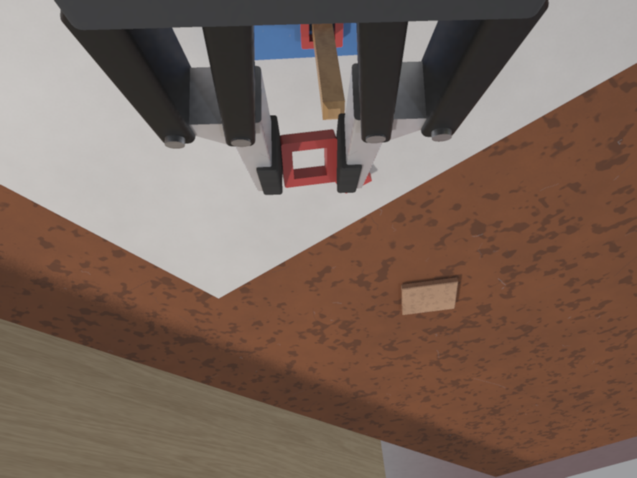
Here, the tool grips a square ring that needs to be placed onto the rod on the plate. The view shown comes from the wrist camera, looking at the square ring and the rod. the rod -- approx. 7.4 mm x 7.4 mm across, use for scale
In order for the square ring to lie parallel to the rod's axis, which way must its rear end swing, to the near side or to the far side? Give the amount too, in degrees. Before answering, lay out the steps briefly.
If it were straight, the square ring would be seen about 42° from end-on
It's seen about 37° from end-on
Its rear end leans 42 - 37 = 5° to the near side, so its leading end points to the far side
Answer: far side, 5°

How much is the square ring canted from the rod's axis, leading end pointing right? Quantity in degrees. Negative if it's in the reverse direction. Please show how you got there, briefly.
Leading end at [307, 153]
10 mm back along its center line: [312, 173]
If it were straight, that would be at [309, 176]
The difference has a component of 3.3 px right
At about 3.34 px/mm, that's 3.3 / 3.34 = 1.0 mm
Its rear end leans asin(1.0 / 10) = 6° that way, so its leading end points left
Answer: -6

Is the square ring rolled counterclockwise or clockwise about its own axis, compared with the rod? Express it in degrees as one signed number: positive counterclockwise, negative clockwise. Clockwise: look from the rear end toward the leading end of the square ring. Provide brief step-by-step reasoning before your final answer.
Across its leading end, its midline runs from [281, 157] to [334, 150]
Matched to the rod, that would run from [281, 157] to [334, 150]
So it's rolled about 0°
Answer: 0

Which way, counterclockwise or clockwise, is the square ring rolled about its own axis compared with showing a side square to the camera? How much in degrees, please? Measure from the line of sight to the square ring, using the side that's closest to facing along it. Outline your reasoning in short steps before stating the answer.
Across its leading end, its midline runs from [281, 157] to [334, 150]
Square to the camera, that would run from [281, 160] to [333, 147]
So it's rolled about 9° clockwise
Answer: clockwise, 9°

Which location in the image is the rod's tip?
[334, 113]

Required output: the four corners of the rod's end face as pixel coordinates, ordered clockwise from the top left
[328, 109], [340, 108], [340, 118], [328, 119]

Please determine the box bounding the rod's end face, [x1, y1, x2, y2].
[328, 108, 340, 119]

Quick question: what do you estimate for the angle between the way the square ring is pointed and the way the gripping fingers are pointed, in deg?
57°

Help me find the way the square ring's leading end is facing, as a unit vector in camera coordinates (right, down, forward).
[-0.16, -0.71, 0.69]

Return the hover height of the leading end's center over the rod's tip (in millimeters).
18.9 mm

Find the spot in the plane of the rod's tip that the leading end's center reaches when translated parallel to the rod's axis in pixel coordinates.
[304, 115]

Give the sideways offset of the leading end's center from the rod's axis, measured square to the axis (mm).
10.0 mm
